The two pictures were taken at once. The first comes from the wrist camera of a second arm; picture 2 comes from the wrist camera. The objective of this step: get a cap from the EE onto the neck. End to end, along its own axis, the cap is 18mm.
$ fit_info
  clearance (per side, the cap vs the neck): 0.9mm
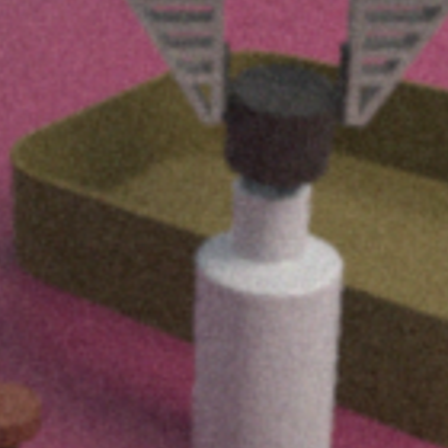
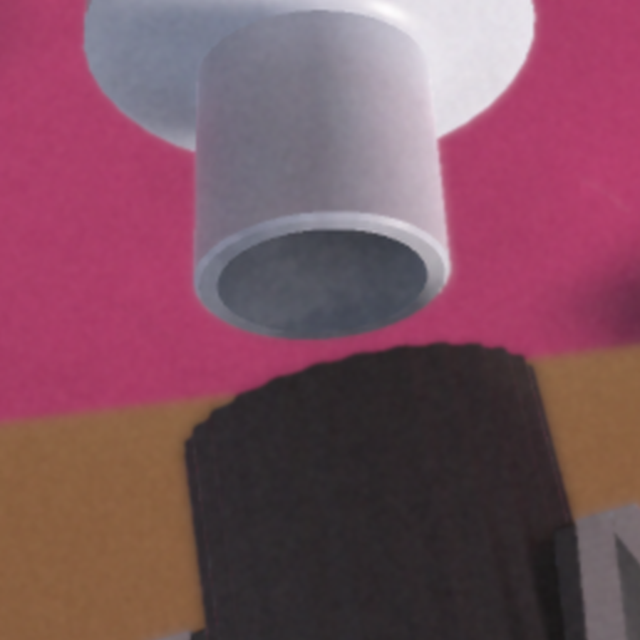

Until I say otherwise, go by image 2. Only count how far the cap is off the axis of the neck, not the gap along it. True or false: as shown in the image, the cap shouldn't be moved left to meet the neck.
False

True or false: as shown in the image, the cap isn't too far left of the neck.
True

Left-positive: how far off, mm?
-2 mm

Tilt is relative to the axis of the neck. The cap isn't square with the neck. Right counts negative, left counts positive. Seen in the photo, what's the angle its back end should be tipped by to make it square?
8°

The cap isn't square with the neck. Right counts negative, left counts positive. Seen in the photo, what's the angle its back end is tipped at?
-8°

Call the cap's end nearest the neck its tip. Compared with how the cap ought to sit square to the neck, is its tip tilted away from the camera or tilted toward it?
Toward it

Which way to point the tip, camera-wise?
Away from the camera.

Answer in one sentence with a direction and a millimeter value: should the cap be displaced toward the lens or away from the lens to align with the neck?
It should be displaced 3 mm toward the lens.

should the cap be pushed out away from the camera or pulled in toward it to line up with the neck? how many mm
pulled in toward the camera, 3 mm

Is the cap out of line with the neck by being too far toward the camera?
No
